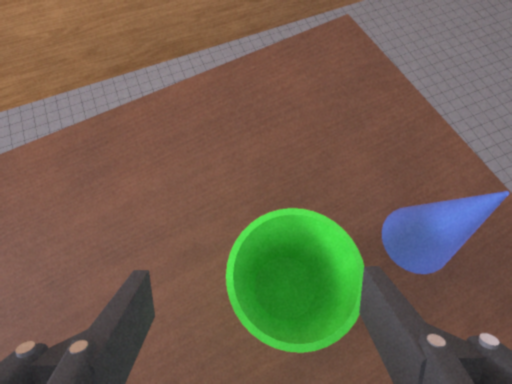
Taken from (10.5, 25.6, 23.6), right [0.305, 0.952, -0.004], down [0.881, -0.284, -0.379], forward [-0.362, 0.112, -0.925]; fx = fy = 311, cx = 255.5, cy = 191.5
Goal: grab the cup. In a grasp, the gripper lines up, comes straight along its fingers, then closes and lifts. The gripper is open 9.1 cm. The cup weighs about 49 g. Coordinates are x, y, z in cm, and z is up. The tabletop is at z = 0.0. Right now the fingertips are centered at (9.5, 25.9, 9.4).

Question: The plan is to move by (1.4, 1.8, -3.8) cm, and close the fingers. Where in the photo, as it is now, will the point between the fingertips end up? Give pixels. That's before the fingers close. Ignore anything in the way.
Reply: (297, 313)

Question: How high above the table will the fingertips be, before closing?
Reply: 5.6 cm

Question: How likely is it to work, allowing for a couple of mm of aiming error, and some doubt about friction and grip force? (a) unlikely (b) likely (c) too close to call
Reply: b

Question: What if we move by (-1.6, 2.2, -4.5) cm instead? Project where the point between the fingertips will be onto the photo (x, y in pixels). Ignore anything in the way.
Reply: (284, 259)

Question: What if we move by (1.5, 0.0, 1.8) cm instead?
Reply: (269, 329)

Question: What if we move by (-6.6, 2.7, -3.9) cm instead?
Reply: (265, 180)

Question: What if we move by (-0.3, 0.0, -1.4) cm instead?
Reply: (255, 288)

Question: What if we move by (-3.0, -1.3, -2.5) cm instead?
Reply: (217, 247)

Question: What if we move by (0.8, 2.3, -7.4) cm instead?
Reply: (293, 302)
